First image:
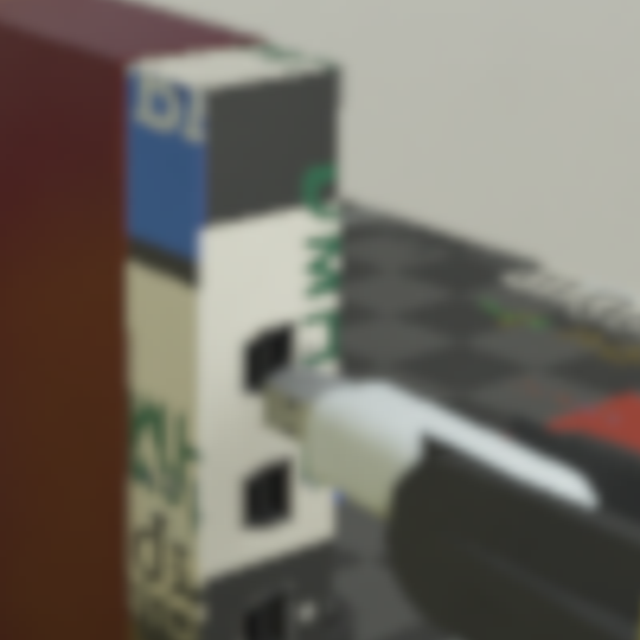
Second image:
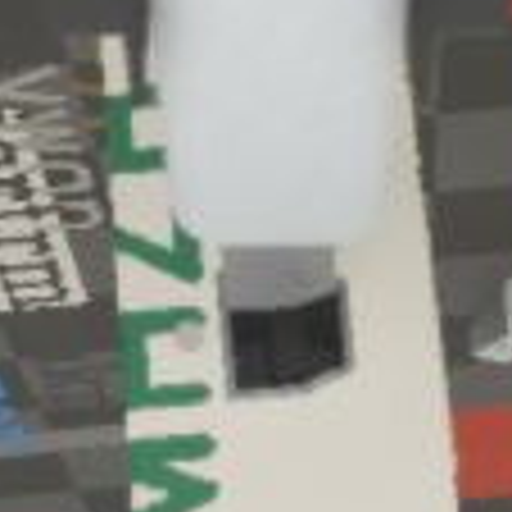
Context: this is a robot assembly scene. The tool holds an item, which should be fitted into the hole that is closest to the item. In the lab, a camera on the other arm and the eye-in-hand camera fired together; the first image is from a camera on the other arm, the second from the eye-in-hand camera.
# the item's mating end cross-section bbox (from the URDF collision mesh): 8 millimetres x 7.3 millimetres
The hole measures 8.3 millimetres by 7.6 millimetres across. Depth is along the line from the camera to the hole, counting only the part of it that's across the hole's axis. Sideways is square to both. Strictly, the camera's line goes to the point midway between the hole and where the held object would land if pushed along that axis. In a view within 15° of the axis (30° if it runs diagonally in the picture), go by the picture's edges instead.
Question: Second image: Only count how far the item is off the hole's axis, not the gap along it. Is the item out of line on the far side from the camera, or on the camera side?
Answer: On the far side from the camera, 4.1 mm.
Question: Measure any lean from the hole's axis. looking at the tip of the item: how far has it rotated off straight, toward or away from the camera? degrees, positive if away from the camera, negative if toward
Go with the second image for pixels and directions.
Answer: -2°
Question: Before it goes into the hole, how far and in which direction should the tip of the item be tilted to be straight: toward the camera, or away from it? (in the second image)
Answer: 2° away from the camera
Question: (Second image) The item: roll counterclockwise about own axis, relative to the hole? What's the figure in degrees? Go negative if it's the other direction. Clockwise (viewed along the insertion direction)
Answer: -5
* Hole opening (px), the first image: (268,360)
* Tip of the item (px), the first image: (284,398)
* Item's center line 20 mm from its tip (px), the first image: (389,451)
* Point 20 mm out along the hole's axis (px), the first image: (373,406)
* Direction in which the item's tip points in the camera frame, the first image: [-0.71, -0.28, 0.65]
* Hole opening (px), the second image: (286,329)
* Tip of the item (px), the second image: (279,254)
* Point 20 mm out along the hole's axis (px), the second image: (285,194)
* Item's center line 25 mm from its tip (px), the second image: (278,49)
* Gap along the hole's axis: 3.2 mm
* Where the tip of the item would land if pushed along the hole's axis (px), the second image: (279,274)
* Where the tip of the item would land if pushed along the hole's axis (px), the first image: (268,391)
